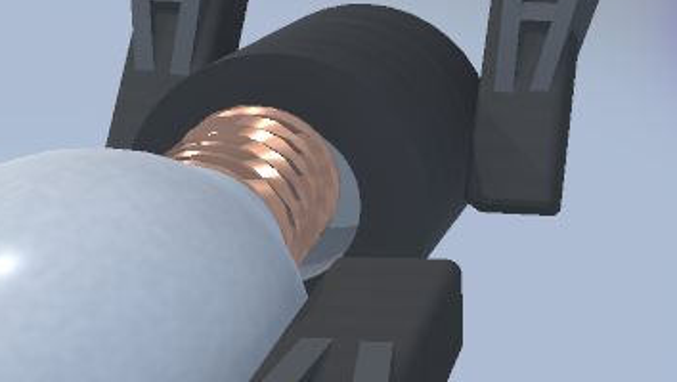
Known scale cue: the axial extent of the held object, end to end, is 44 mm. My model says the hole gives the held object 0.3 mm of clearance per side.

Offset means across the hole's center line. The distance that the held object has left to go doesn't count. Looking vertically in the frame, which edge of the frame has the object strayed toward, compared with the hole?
The top edge
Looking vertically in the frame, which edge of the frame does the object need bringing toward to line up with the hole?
The bottom edge
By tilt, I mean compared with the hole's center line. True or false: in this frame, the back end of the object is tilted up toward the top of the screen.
False
